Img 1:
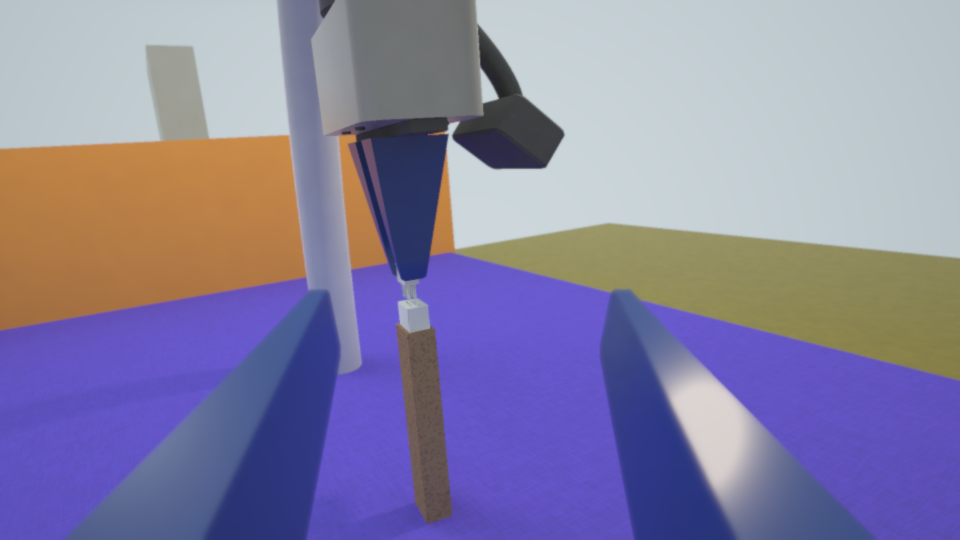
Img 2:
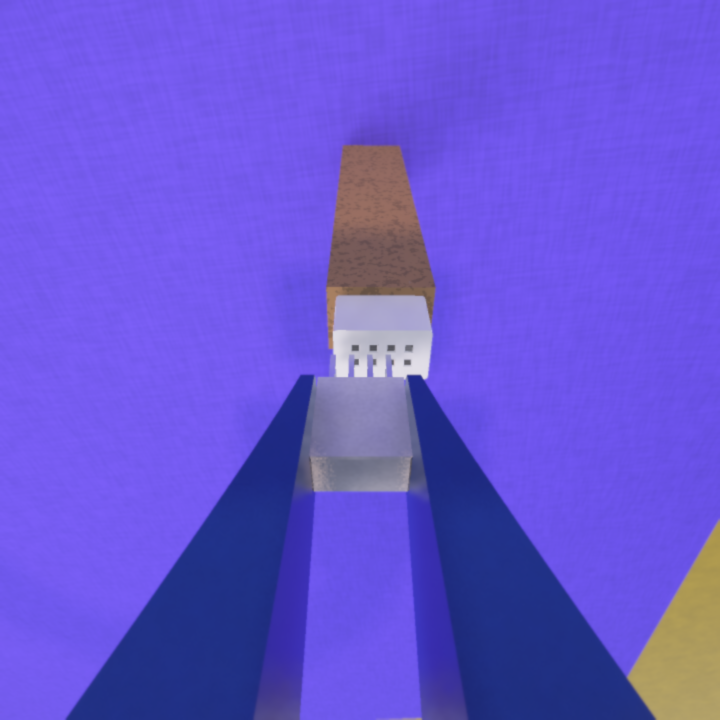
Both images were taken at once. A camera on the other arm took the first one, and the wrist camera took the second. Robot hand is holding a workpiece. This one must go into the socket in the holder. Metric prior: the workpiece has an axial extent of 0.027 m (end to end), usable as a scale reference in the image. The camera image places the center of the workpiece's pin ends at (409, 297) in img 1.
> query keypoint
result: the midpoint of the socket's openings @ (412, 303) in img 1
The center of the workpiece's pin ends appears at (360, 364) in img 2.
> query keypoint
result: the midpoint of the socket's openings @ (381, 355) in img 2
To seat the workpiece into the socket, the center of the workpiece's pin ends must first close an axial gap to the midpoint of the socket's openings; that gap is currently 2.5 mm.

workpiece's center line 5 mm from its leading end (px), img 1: (408, 289)
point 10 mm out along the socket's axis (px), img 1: (410, 286)
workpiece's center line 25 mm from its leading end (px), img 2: (360, 464)
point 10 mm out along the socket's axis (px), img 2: (383, 388)
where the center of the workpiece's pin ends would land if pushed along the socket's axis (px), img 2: (360, 356)
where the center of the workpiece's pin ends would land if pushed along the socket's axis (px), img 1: (410, 301)

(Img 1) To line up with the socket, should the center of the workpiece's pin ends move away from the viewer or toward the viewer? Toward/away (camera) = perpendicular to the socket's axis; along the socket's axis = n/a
toward

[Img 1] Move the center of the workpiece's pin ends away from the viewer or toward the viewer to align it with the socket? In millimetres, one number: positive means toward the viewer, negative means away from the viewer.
4.0

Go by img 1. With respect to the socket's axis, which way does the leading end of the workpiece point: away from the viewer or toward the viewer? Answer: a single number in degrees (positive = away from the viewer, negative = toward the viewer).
0.0
